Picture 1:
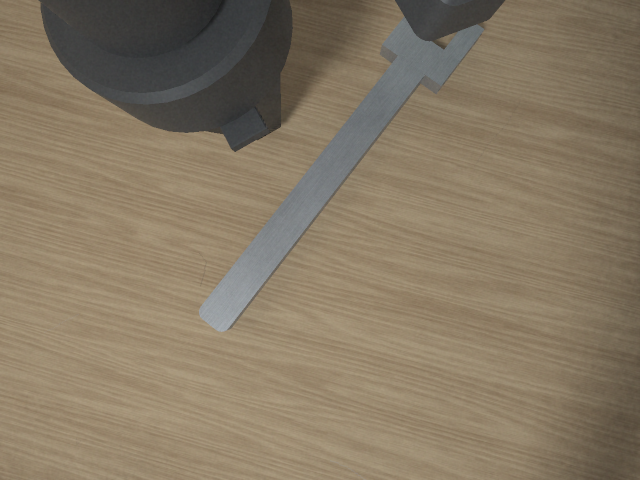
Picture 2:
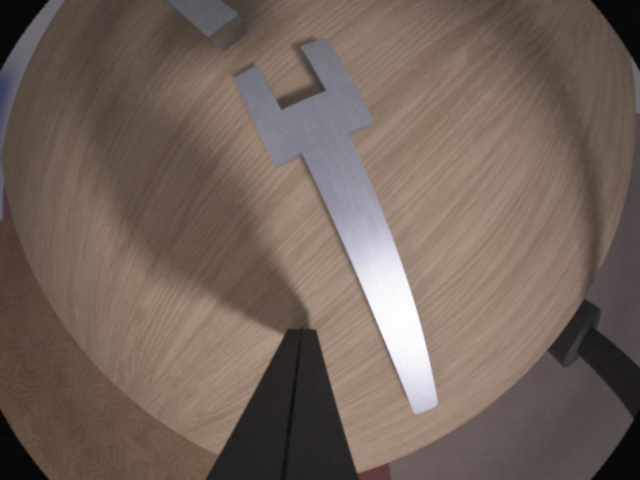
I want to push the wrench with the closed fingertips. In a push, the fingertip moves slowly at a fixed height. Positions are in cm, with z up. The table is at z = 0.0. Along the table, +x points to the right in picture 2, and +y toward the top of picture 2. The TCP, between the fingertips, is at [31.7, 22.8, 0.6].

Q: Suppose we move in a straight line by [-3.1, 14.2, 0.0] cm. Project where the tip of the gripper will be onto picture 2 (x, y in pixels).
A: [236, 64]

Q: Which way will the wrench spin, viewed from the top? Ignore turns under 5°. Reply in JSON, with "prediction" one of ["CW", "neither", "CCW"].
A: {"prediction": "neither"}
